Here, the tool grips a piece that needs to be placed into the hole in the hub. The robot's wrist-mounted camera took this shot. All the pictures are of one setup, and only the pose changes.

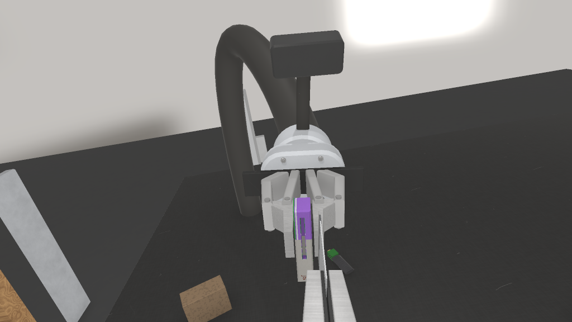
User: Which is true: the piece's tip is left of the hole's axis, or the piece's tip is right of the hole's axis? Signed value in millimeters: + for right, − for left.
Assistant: 9.4

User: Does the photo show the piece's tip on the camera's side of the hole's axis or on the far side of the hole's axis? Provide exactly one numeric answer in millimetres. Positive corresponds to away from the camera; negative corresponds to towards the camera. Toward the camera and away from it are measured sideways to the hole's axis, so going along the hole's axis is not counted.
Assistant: -12.2

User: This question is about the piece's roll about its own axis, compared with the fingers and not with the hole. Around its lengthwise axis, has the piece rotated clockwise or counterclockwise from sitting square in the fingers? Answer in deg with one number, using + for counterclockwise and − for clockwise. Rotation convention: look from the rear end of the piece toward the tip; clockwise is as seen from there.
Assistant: 0

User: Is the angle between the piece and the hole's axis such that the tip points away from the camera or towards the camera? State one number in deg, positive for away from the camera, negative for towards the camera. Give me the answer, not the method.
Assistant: 0
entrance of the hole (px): (303, 239)
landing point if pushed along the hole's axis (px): (317, 221)

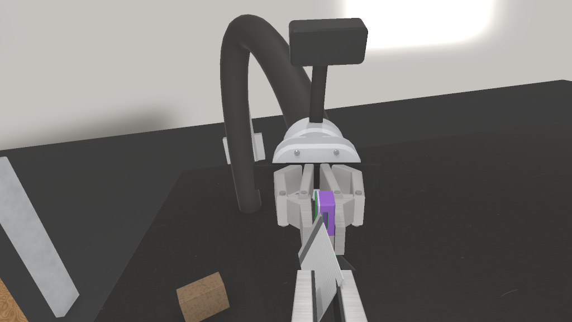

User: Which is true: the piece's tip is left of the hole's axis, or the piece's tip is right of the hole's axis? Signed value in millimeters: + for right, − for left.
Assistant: -8.9

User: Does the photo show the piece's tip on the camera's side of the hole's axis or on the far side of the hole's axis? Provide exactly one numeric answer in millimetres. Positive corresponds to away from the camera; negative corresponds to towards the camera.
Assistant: -2.8

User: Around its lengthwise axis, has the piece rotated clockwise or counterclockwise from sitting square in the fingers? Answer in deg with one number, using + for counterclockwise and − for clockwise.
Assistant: -24
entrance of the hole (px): (324, 235)
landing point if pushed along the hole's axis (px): (309, 232)

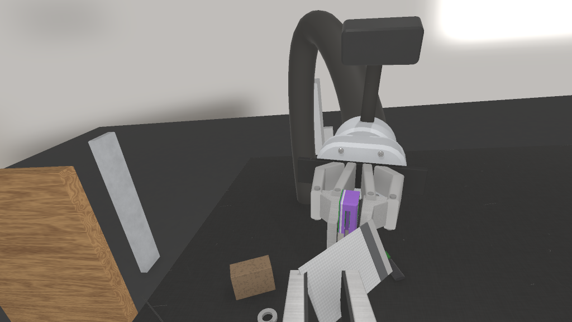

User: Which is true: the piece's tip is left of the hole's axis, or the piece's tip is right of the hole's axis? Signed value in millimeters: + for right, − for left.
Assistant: 19.4

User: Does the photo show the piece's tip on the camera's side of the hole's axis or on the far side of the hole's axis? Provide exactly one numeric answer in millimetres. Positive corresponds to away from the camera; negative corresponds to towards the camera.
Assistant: -7.4

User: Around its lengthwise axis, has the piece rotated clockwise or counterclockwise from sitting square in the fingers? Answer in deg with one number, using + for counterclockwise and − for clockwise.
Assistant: 32

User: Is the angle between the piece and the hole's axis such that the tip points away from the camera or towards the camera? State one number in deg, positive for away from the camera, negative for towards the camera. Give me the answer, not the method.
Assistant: -3
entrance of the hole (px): (346, 233)
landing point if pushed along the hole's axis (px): (382, 228)
